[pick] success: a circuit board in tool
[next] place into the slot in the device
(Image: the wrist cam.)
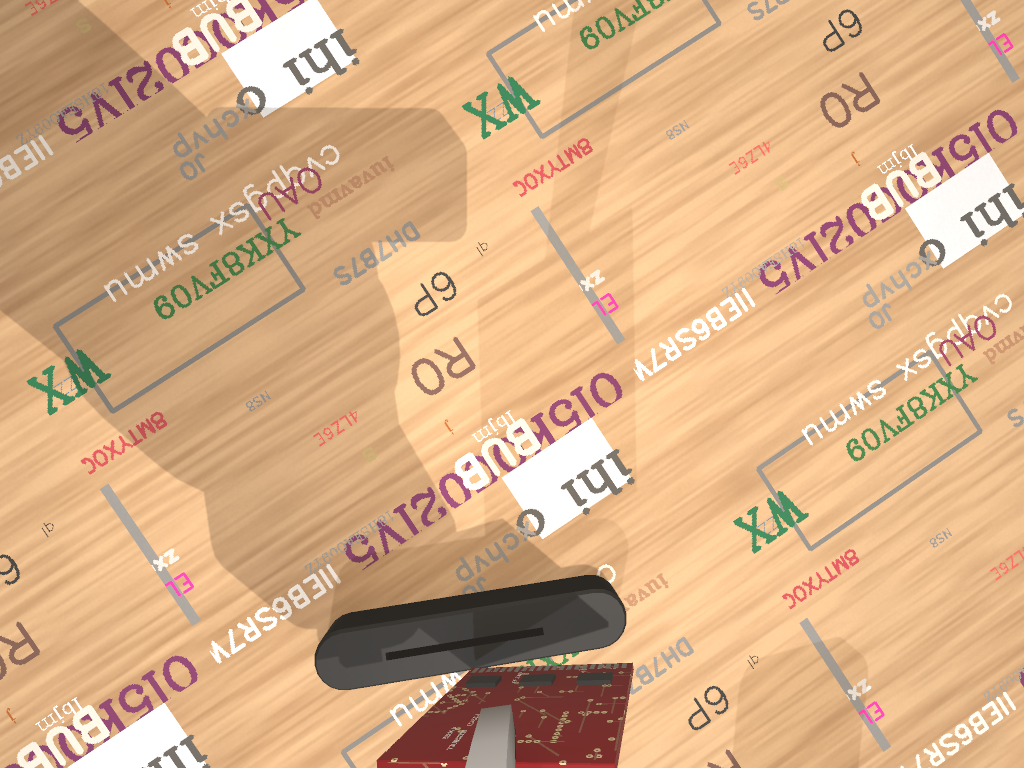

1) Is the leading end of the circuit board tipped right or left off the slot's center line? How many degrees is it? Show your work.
Leading end at x=550, y=668
30 mm back along its center line: x=519, y=716
If it were straight, that would be at x=566, y=747
The difference has a component of 44.2 px left
At about 4.79 px/mm, that's 44.2 / 4.79 = 9.2 mm
Its back end leans asin(9.2 / 30) = 18° that way, so its leading end points right
Final answer: right, 18°

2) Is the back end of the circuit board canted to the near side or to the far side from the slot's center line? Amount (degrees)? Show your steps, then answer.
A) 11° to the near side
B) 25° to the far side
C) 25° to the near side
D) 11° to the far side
Leading end at x=550, y=668
30 mm back along its center line: x=519, y=716
If it were straight, that would be at x=566, y=747
The difference has a component of 28.3 px to the near side
At about 4.81 px/mm, that's 28.3 / 4.81 = 5.9 mm
Its back end leans asin(5.9 / 30) = 11° that way, so its leading end points to the far side
Final answer: A

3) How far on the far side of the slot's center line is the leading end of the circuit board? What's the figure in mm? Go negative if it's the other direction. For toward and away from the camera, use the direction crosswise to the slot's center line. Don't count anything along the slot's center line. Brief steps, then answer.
Leading end at x=550, y=668, slot at x=465, y=643
Gap along the axis ≈ 7.8 mm
Pushed straight in, it lands at x=546, y=653
Its miss has a component of 15.9 px to the far side
Scale that way ≈ 3.59 px/mm
Offset = 15.9 / 3.59 = 4.4 mm
Final answer: +4.4
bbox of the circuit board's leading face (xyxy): [473, 662, 632, 674]
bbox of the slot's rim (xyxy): [385, 627, 544, 660]
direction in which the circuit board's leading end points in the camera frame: [0.28, 0.18, 0.94]
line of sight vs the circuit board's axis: 22°
